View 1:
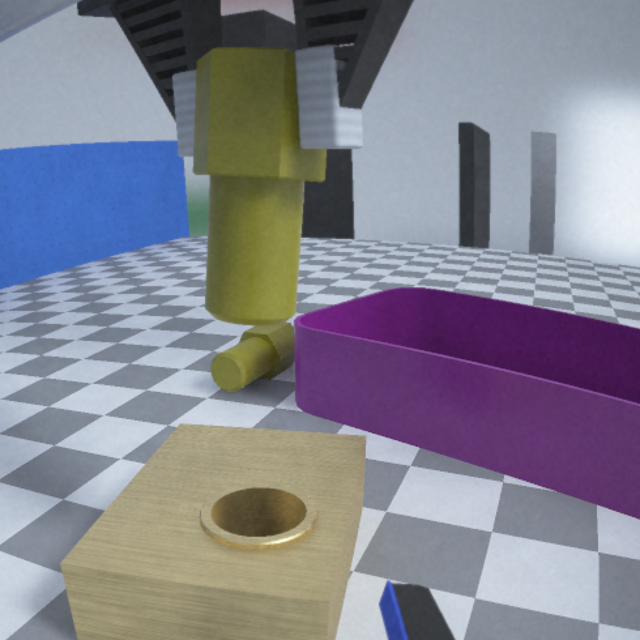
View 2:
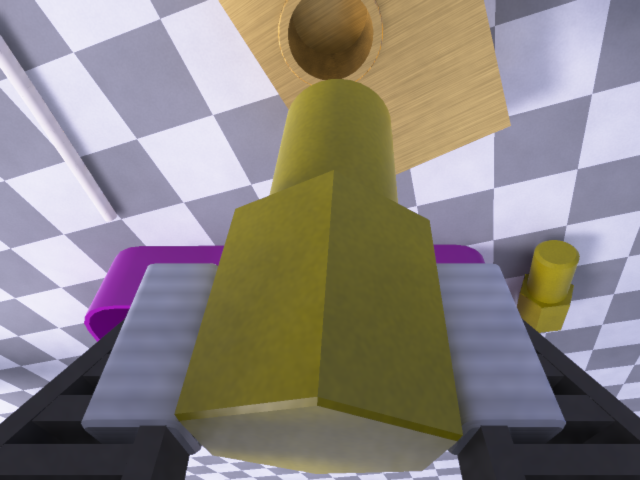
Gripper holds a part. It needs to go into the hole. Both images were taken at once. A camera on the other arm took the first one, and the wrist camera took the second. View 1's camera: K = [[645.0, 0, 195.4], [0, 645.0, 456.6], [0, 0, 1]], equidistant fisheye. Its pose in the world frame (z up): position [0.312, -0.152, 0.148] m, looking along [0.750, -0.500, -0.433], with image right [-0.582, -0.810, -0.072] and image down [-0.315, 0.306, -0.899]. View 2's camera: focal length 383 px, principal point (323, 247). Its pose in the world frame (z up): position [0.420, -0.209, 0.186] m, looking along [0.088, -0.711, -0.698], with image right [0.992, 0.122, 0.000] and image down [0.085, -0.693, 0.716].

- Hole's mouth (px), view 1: (258, 510)
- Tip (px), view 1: (249, 316)
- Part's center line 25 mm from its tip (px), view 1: (255, 212)
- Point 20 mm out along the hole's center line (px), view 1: (256, 443)
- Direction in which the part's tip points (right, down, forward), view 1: [-0.03, 0.90, 0.42]
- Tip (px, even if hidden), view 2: (338, 124)
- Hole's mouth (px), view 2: (330, 37)
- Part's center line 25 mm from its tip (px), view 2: (332, 209)
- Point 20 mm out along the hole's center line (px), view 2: (331, 62)
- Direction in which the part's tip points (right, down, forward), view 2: [0.06, -0.77, 0.63]
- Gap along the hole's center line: 52.7 mm
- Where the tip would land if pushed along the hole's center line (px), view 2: (333, 39)
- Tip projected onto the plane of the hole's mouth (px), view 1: (257, 508)
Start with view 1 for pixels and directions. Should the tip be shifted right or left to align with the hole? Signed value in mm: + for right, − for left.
0.3
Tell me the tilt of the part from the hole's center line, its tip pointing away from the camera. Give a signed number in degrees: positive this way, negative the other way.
-1
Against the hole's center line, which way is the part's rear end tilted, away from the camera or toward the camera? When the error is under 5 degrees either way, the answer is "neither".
neither
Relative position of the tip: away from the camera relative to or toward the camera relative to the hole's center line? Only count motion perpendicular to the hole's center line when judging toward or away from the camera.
Away
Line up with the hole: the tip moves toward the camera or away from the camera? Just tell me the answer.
Toward
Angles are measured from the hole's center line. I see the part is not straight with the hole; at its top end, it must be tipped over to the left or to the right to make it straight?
It must be tipped to the left.
